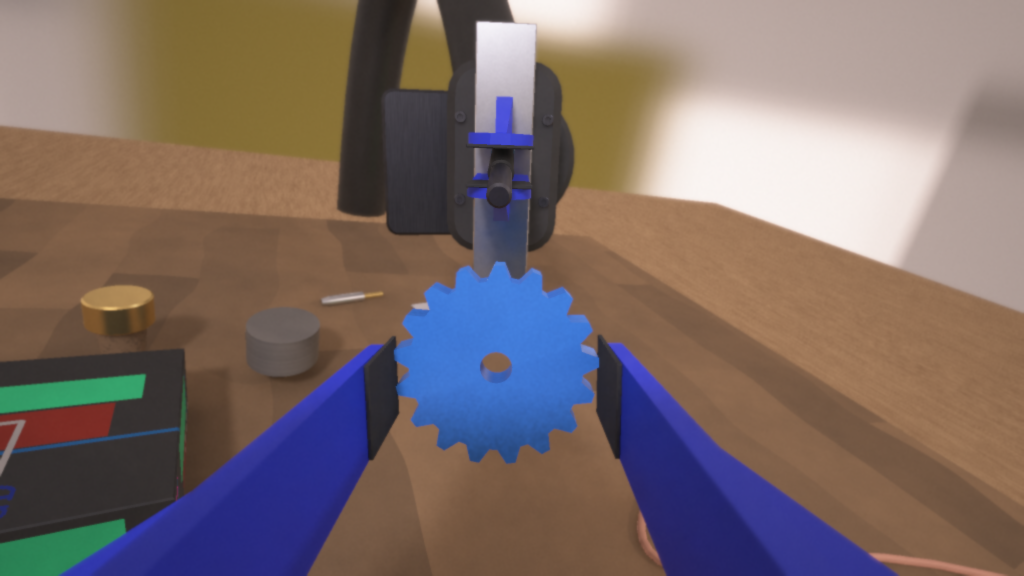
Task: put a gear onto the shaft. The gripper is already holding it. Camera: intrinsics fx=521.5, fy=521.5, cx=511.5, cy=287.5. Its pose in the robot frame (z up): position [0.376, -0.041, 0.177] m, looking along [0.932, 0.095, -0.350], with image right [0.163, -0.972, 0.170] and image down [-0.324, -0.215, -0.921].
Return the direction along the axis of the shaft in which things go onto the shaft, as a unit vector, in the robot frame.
[0.98, 0.18, 0.06]

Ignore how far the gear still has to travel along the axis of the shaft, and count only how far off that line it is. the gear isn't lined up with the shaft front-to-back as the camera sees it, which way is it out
back, away from the camera

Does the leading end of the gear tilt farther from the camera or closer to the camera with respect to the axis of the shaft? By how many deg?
15.2° farther

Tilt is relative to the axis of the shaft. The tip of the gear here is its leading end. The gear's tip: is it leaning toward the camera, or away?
away

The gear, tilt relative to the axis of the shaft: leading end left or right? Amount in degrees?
1.2° right

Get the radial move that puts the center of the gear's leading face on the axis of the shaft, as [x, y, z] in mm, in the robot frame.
[-2.7, 4.8, 33.4]

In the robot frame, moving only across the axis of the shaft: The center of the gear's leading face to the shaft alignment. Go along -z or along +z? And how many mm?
33.4 mm +z

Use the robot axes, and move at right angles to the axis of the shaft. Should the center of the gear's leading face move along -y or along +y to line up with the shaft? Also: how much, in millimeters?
4.8 mm +y

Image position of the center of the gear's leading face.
(497, 357)

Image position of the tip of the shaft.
(498, 196)

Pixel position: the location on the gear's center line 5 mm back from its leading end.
(496, 364)

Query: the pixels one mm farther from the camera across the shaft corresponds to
4.6

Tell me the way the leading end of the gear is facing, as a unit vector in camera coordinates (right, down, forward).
[0.00, -0.15, 0.99]

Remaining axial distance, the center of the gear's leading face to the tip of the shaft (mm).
Hard to tell when looking along the axis: probably 6 to 18 mm. A look from the side would settle it.

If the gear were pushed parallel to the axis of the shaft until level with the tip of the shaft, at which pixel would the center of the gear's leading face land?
(498, 334)

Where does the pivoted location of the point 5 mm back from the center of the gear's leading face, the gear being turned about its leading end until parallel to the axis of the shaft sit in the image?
(496, 370)
